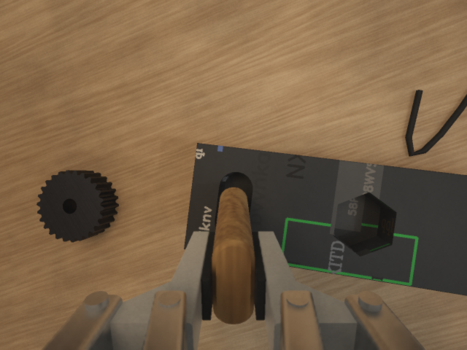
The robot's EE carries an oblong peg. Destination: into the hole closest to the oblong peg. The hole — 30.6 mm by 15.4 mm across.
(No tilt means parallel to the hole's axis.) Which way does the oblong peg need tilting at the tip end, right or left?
Right
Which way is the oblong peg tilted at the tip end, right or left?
Left
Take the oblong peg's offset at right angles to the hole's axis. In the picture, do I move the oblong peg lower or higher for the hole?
Move it higher in the picture.
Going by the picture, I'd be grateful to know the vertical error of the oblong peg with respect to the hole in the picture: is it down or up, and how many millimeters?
Down, 3.8 mm
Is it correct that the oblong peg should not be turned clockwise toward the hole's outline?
No
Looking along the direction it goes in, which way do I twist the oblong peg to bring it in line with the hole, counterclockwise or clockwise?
Twist it 6° clockwise.
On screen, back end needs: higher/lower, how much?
Higher, 15°
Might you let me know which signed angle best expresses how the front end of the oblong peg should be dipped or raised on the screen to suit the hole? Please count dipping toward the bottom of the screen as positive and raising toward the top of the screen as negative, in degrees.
+15°
